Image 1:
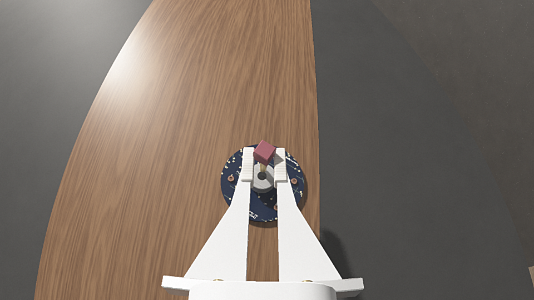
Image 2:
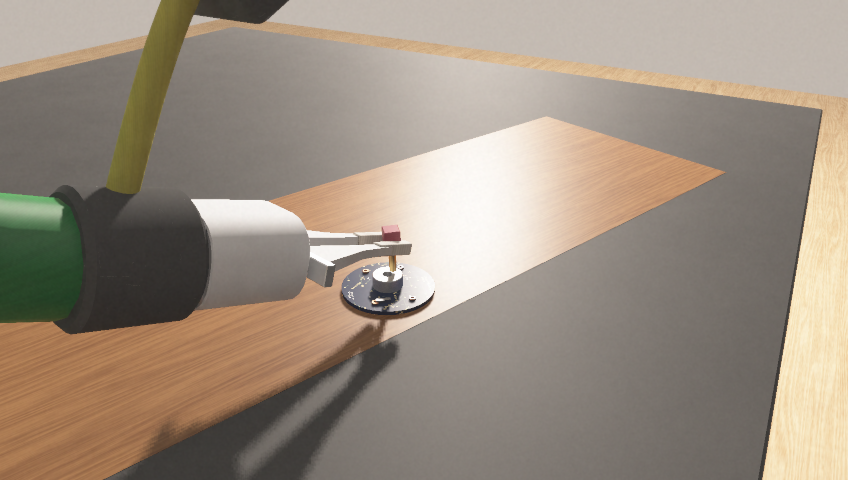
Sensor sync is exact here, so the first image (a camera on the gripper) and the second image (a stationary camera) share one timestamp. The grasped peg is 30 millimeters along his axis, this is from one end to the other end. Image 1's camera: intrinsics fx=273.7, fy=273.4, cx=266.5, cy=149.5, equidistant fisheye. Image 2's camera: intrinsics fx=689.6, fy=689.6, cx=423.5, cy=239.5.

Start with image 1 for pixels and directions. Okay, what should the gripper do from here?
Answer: Tilt the grasped peg's rear end 2° to the far side, pivoting on its leading end. Shift the grasped peg 4.4 mm to the near side. Then push it straight in.
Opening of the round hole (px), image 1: [262, 175]
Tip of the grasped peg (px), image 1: [262, 169]
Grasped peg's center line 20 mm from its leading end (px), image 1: [264, 157]
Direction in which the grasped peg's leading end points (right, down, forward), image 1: [-0.05, 0.45, 0.89]
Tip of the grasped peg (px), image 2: [393, 269]
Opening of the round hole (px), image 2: [387, 274]
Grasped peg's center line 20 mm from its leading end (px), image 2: [391, 243]
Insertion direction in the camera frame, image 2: [-0.01, 0.88, 0.47]
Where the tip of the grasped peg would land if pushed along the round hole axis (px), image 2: [393, 271]
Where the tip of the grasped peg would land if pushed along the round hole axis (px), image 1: [262, 170]
